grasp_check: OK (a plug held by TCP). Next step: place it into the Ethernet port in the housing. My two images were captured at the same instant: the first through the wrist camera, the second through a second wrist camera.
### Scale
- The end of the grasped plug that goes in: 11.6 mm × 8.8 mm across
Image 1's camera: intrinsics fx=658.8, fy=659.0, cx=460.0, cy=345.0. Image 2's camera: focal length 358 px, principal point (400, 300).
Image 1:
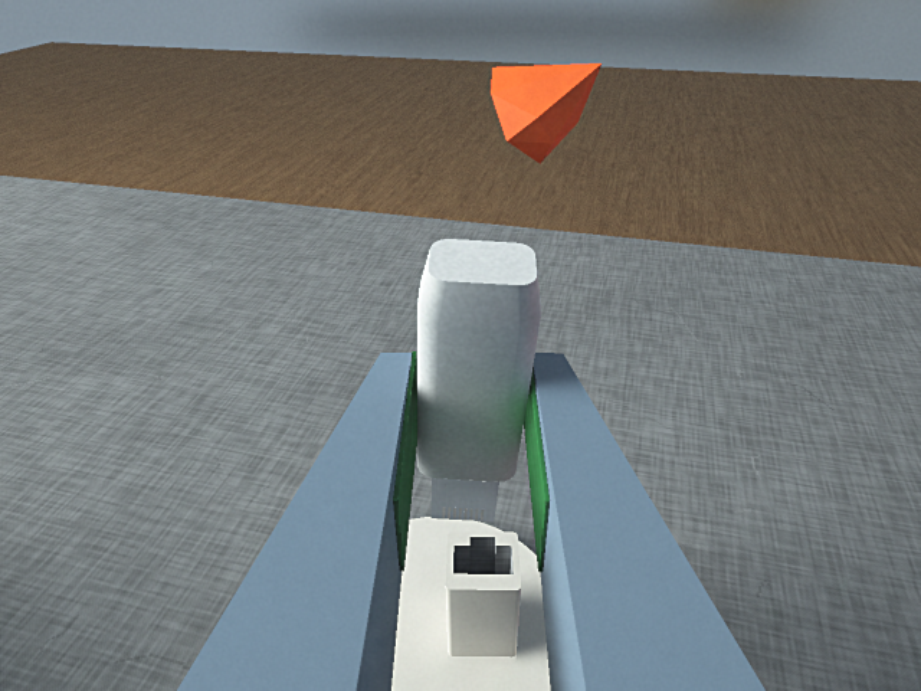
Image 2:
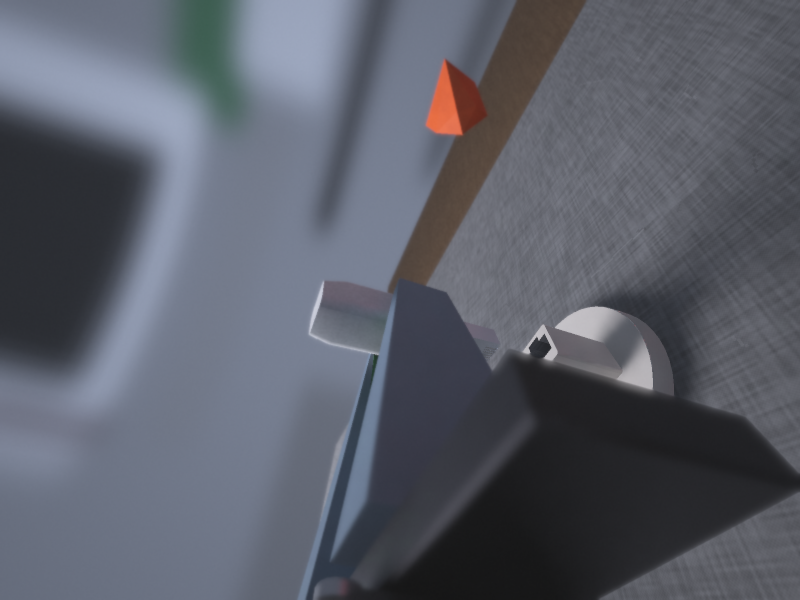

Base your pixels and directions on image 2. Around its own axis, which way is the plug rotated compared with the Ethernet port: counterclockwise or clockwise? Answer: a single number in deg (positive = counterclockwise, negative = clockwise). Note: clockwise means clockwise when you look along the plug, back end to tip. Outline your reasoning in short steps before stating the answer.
Across its tip, its midline runs from (479, 362) to (497, 337)
Matched to the Ethernet port, that would run from (479, 362) to (497, 336)
So it's rolled about 1° clockwise
Final answer: -1
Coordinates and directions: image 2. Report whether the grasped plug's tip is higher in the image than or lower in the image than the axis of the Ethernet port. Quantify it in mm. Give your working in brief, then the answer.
Tip at (488, 349), Ethernet port at (537, 353)
Gap along the axis ≈ 15.5 mm
Pushed straight in, it lands at (531, 362)
Its miss has a component of 9.8 px toward the bottom of the picture
Scale that way ≈ 3.12 px/mm
Offset = 9.8 / 3.12 = 3.1 mm
Final answer: Lower, 3.1 mm
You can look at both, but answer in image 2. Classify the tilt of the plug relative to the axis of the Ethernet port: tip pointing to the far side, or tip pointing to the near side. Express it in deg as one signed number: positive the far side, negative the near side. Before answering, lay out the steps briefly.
If it were straight, the plug would be seen about 65° from end-on
It's seen about 57° from end-on
Its back end leans 65 - 57 = 8° to the near side, so its tip points to the far side
Final answer: 8
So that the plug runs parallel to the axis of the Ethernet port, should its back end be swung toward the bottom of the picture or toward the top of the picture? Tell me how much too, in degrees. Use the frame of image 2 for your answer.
Up, 2°
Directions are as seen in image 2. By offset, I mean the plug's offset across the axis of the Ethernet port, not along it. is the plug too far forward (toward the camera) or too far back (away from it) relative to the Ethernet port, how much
too far back, 2.4 mm
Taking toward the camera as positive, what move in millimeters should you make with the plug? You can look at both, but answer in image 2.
2.4 mm
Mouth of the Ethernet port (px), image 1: (483, 559)
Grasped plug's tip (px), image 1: (462, 505)
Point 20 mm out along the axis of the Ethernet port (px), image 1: (484, 489)
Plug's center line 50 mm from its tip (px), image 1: (480, 291)
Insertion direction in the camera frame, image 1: [0.01, 0.83, 0.56]
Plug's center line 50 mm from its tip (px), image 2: (334, 312)
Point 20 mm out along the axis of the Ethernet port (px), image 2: (480, 337)
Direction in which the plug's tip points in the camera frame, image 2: [0.92, 0.25, 0.30]
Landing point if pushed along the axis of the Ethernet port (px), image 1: (463, 559)
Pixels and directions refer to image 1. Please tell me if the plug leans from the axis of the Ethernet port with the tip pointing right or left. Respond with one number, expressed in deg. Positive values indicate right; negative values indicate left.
-3
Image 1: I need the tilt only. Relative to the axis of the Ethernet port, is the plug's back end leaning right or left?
Right
